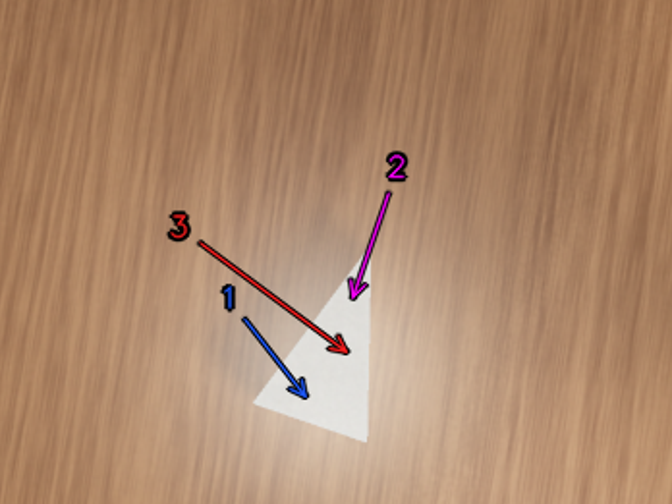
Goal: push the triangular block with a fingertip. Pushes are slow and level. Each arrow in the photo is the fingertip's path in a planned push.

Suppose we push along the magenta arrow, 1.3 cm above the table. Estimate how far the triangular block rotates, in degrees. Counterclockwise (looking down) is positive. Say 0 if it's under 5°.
0
